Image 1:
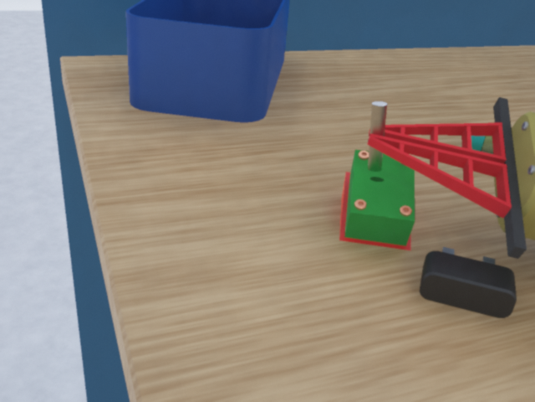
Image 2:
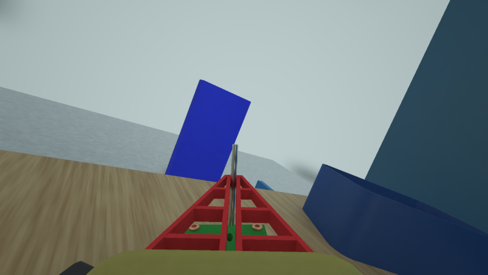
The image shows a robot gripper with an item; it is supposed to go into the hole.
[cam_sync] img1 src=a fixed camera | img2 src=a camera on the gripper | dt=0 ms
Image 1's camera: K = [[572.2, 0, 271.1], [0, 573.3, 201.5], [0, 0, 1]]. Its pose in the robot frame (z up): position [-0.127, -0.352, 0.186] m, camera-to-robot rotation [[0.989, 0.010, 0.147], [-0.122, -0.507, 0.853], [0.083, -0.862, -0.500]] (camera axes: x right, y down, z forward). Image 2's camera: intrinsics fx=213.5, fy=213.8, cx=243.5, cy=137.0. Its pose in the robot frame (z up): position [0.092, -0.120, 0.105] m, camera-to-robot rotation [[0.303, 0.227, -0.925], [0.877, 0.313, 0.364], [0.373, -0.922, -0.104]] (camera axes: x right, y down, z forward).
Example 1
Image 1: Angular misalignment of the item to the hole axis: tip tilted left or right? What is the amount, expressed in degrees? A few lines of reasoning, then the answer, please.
Tip at [374, 169]
30 mm back along its center line: [377, 130]
If it were straight, that would be at [383, 131]
The difference has a component of 6.5 px left
At about 1.85 px/mm, that's 6.5 / 1.85 = 3.5 mm
Its tail end leans asin(3.5 / 30) = 7° that way, so its tip points right
Answer: Right, 7 deg

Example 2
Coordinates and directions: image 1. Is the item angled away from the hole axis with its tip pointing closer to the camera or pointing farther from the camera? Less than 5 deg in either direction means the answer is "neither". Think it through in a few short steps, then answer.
Tip at [374, 169]
30 mm back along its center line: [377, 130]
If it were straight, that would be at [383, 131]
The difference has a component of 0.2 px farther from the camera
At about 1.22 px/mm, that's 0.2 / 1.22 = 0.2 mm
Its tail end leans asin(0.2 / 30) = 0° that way
Answer: neither

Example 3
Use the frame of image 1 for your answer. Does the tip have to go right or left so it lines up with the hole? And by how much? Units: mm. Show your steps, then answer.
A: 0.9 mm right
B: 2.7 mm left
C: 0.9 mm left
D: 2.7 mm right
Tip at [374, 169], hole at [376, 179]
Gap along the axis ≈ 7.0 mm
Pushed straight in, it lands at [372, 177]
Its miss has a component of 4.6 px left
Scale that way ≈ 1.7 px/mm
Offset = 4.6 / 1.7 = 2.7 mm
Answer: D
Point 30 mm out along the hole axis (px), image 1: [386, 142]
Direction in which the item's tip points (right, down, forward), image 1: [0.08, 0.68, 0.73]
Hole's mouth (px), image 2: [229, 237]
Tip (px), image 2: [231, 223]
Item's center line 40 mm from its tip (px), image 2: [234, 158]
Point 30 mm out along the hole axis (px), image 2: [231, 189]
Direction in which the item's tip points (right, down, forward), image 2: [-0.05, 1.00, 0.02]
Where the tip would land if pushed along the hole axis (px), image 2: [230, 234]

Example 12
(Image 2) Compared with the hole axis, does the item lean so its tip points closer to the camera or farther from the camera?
Closer

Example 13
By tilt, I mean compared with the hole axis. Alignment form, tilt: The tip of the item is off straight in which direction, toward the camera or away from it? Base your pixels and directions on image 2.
The tip is off straight by 7° toward the camera.
